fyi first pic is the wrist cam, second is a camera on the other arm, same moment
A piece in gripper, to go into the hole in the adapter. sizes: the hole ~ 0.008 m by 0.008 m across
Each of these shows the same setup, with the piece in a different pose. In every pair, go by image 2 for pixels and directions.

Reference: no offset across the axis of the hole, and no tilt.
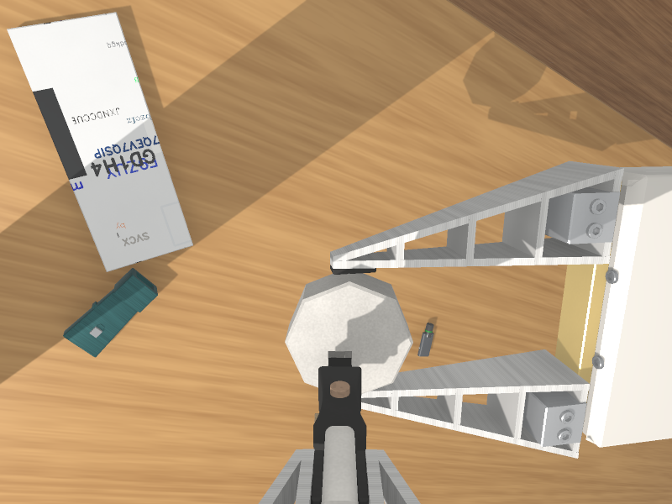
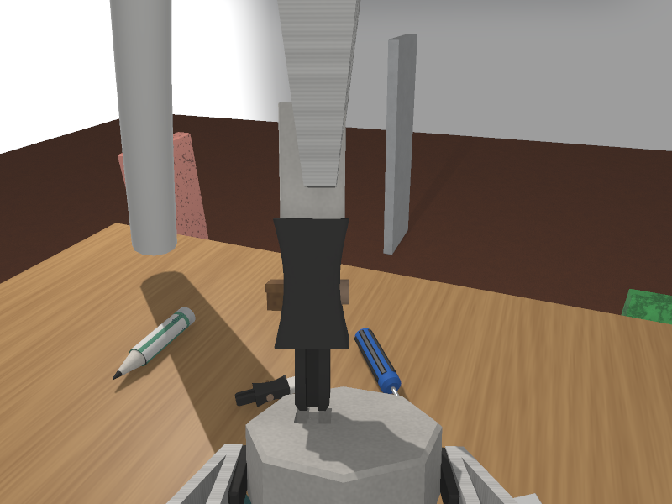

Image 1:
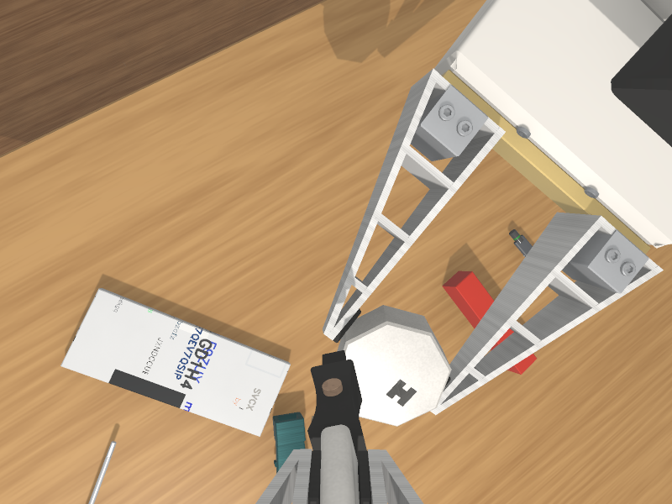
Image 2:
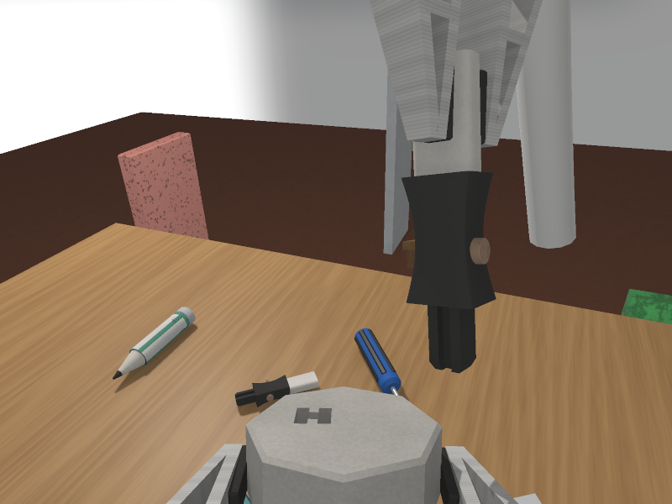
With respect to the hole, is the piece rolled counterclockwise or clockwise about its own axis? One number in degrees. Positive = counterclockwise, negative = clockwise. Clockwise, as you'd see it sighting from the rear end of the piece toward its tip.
-39
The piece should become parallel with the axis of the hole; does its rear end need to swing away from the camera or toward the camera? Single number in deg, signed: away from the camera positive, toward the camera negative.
-1
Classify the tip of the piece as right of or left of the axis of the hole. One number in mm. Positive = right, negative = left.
+31
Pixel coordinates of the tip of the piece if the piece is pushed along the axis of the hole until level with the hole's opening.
(451, 418)
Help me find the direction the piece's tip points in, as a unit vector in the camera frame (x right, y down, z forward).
[0.05, 1.00, 0.08]

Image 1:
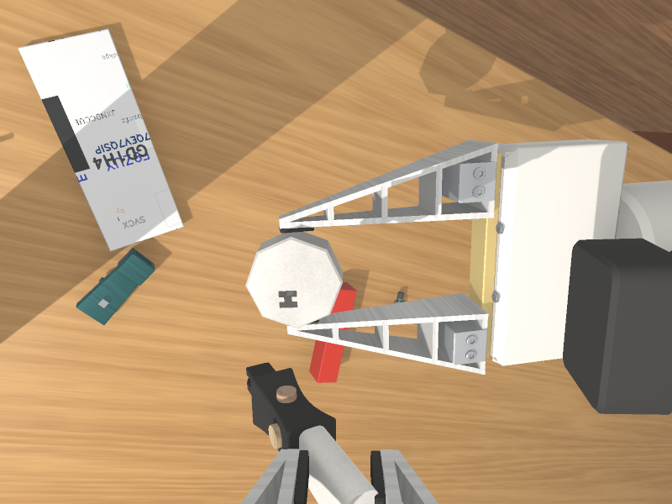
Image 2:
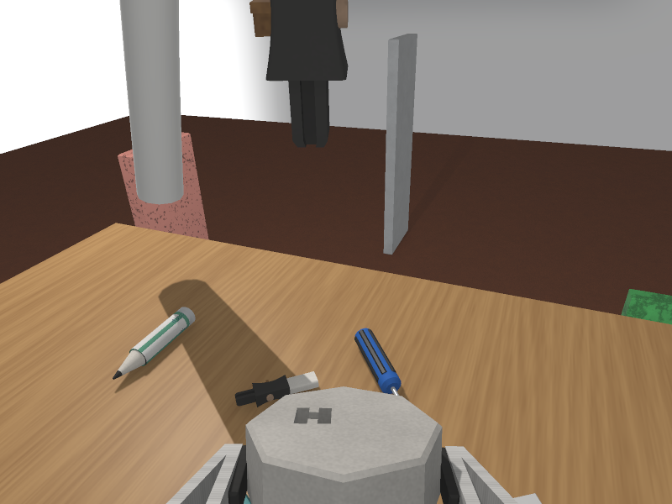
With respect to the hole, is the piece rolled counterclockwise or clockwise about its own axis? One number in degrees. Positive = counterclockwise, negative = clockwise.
-2
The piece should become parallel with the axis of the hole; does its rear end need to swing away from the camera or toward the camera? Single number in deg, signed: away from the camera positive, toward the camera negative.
+28
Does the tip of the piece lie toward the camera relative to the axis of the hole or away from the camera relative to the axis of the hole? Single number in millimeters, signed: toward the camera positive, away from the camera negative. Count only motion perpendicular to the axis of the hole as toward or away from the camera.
-4
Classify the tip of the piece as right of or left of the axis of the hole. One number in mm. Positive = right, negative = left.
0
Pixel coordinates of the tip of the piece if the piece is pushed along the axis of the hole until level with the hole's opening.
(312, 408)
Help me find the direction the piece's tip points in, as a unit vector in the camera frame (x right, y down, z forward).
[0.02, 0.83, 0.56]
